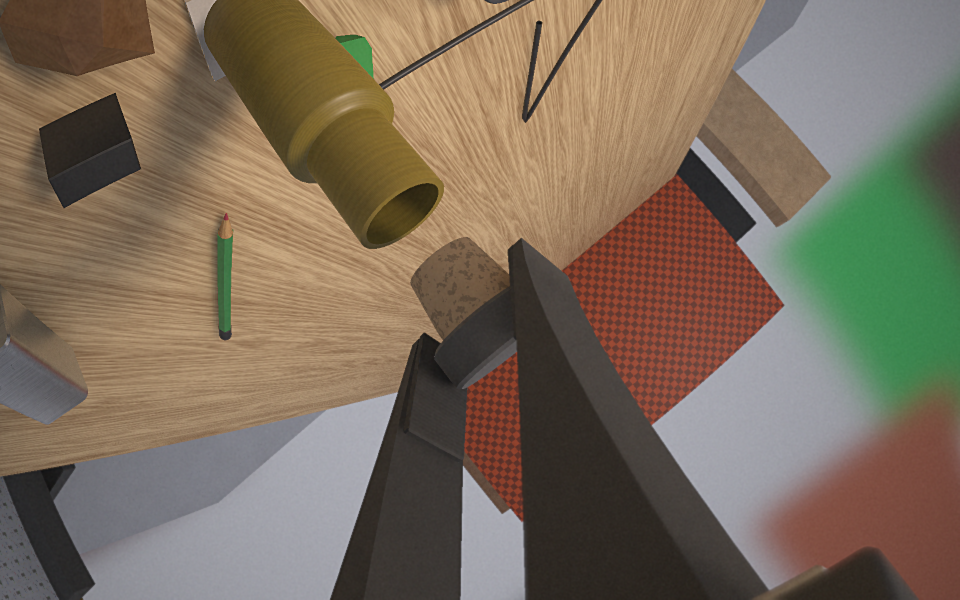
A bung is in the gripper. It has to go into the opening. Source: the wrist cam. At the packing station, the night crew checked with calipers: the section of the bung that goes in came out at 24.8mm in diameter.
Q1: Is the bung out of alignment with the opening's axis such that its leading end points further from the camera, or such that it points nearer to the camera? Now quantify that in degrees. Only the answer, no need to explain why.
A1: 0°
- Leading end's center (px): (441, 262)
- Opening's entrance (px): (403, 214)
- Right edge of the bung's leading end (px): (470, 239)
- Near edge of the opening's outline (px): (391, 199)
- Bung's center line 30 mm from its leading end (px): (509, 348)
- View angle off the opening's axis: 66°
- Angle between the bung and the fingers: 55°
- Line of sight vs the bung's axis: 73°
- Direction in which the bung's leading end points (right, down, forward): [-0.61, -0.77, 0.18]
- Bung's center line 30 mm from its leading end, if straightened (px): (509, 348)
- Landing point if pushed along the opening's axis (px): (403, 214)
